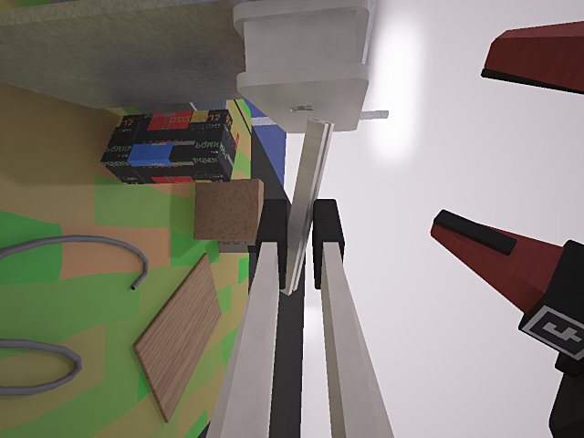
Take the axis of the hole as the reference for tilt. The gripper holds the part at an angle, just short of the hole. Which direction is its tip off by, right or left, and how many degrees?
Right, 13 degrees
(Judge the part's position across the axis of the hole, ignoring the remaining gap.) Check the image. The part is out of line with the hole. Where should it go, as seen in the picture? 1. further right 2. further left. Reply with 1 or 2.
2
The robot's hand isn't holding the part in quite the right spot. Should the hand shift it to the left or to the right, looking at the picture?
It should shift it to the left.
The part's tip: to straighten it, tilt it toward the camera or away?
Away, by 18°.
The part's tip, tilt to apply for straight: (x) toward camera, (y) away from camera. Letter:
y
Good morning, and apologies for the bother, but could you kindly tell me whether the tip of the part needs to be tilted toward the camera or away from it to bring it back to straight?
Away
